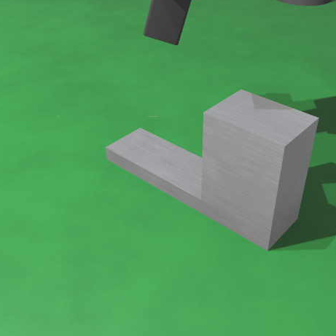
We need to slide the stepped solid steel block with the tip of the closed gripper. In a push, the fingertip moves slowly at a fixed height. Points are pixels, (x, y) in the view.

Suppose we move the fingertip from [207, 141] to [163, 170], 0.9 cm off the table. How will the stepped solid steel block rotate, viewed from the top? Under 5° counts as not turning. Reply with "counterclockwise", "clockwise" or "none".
counterclockwise
